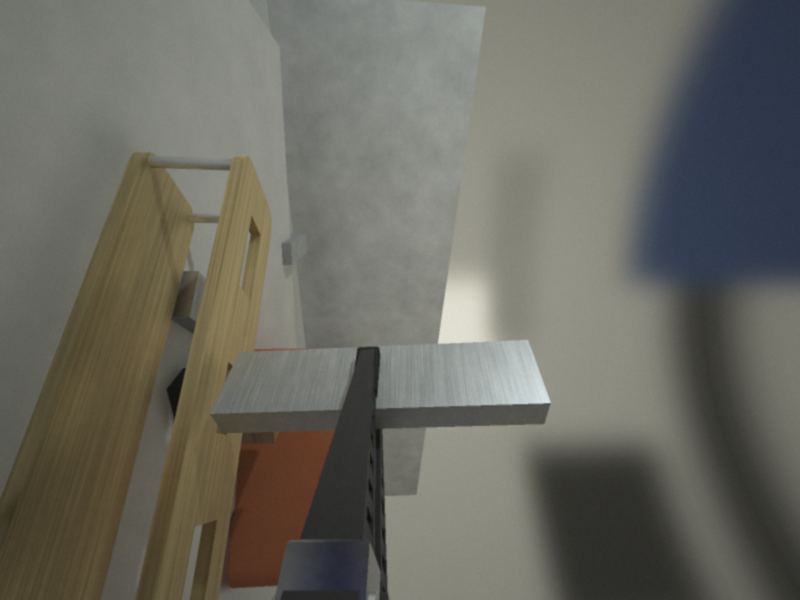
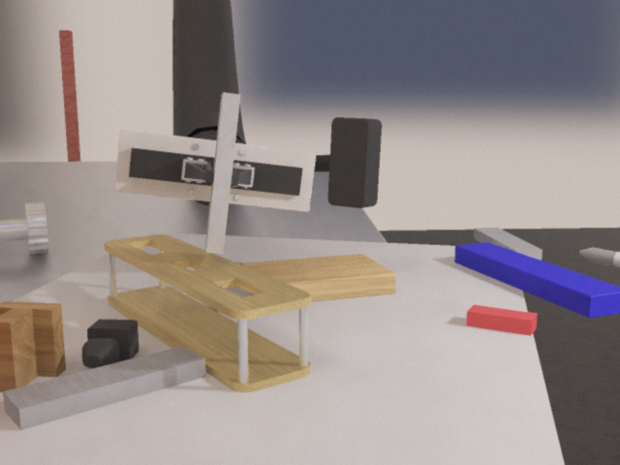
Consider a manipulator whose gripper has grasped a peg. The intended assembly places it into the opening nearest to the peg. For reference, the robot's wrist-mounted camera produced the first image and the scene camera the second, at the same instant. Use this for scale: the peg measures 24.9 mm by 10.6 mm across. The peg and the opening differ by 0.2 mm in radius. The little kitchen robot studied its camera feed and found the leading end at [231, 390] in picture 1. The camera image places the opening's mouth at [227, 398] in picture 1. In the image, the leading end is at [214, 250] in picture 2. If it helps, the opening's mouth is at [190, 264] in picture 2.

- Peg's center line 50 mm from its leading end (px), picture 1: [380, 385]
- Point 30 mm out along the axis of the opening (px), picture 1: [308, 397]
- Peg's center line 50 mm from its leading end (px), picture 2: [222, 172]
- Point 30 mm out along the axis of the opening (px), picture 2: [188, 218]
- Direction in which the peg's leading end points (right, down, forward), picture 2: [-0.12, 0.99, 0.11]
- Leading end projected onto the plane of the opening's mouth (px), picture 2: [214, 260]
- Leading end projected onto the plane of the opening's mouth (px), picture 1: [209, 390]

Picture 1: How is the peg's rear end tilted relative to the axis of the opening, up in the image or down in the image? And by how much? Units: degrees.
Up, 1 degree

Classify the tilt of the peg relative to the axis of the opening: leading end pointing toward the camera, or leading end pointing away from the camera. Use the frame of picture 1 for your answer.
Away

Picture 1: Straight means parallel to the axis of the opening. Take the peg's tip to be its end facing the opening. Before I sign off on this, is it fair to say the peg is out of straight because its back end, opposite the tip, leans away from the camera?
No

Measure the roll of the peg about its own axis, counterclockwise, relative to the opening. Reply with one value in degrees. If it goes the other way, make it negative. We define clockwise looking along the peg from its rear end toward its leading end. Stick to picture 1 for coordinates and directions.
-26

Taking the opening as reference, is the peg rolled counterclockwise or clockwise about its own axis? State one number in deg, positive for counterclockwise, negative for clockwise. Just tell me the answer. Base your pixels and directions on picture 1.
-26

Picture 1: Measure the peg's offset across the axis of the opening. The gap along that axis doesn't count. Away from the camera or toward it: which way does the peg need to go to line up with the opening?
away

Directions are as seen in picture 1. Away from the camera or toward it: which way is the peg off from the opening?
toward
